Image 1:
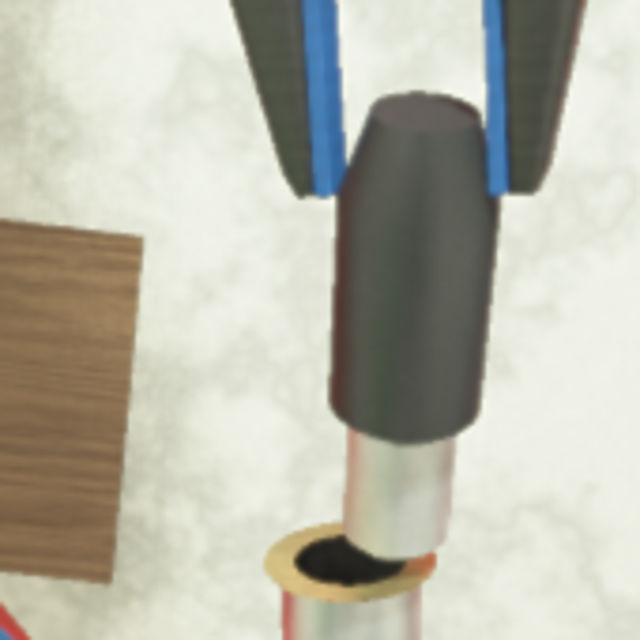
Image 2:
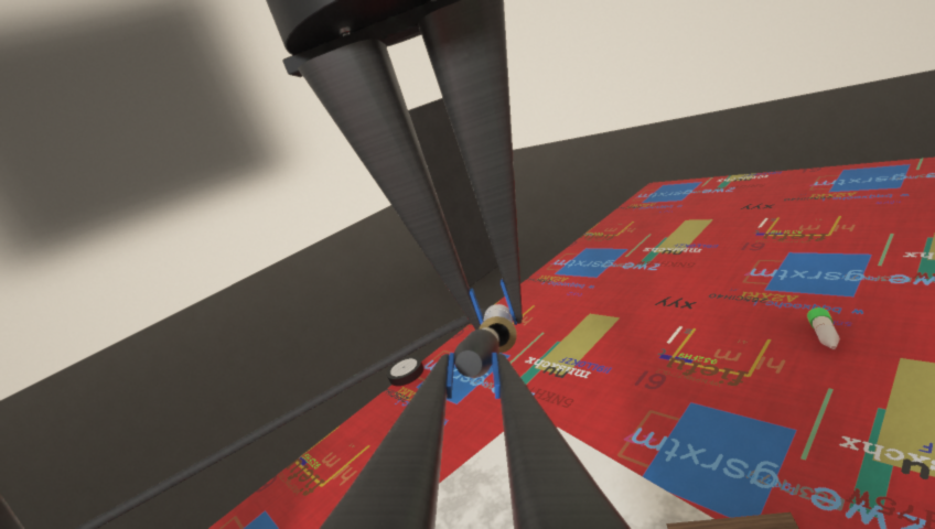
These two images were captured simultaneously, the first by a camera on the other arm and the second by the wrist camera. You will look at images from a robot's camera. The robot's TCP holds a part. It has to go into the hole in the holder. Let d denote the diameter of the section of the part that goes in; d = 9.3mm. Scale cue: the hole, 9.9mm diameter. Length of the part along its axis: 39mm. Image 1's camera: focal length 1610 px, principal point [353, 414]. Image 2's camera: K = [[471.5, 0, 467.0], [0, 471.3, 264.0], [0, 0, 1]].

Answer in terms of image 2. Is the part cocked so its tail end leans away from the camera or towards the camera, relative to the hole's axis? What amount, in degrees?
7° towards
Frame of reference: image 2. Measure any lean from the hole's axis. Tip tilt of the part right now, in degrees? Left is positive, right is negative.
-7°
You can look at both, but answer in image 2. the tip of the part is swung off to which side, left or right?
right
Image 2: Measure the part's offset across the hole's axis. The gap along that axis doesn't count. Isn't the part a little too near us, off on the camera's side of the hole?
No
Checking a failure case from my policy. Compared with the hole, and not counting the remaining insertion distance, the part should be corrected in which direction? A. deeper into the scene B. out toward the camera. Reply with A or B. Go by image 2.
B
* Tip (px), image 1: [394, 538]
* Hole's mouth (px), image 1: [350, 560]
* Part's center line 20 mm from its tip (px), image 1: [409, 337]
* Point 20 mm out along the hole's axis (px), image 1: [346, 345]
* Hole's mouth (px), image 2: [497, 335]
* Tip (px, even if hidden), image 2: [487, 339]
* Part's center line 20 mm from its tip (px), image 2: [478, 350]
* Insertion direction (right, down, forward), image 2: [0.08, -0.18, 0.98]
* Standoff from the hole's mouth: 2 mm
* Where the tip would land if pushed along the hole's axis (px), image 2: [487, 337]
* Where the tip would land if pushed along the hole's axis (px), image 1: [395, 560]
